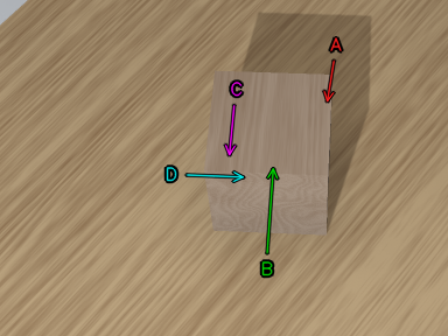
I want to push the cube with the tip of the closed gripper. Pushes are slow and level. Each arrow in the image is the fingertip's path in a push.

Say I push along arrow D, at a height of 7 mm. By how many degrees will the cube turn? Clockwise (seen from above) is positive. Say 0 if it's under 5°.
0
